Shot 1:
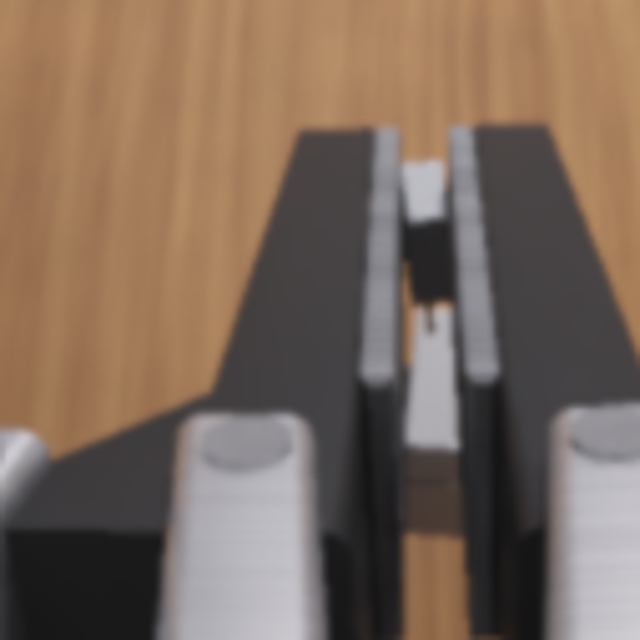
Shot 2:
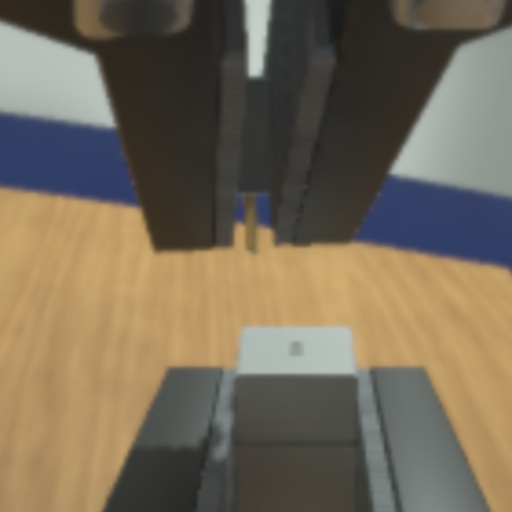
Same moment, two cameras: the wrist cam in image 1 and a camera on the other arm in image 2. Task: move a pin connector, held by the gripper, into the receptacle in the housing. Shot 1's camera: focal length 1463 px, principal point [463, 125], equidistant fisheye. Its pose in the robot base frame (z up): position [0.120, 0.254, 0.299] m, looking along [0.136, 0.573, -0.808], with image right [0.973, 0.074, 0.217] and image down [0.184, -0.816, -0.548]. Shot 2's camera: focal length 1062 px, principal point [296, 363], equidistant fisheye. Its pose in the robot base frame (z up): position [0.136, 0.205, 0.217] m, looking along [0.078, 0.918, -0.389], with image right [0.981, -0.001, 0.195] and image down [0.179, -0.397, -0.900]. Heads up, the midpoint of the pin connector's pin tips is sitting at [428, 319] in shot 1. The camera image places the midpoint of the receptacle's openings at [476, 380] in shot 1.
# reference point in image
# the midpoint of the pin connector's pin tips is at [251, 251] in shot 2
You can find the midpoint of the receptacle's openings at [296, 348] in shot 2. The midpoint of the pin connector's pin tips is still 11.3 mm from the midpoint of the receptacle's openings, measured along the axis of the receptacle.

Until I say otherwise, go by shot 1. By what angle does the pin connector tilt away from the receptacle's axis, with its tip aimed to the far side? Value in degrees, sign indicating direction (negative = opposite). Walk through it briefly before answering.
If it were straight, the pin connector would be seen about 29° from end-on
It's seen about 33° from end-on
Its rear end leans 33 - 29 = 4° to the far side, so its tip points to the near side
Answer: -4

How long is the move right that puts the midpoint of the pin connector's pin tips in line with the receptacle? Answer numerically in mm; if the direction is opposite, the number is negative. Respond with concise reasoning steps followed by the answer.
Tip at [428, 319], receptacle at [476, 380]
Gap along the axis ≈ 11.3 mm
Pushed straight in, it lands at [427, 375]
Its miss has a component of 49.5 px left
Scale that way ≈ 10.31 px/mm
Offset = 49.5 / 10.31 = 4.8 mm
Answer: +4.8
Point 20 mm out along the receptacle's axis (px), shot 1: [484, 274]
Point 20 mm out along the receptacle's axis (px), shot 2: [296, 173]
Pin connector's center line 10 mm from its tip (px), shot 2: [248, 160]
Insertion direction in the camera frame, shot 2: [0.00, 0.93, 0.37]
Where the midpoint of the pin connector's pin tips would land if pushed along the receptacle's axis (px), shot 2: [253, 348]
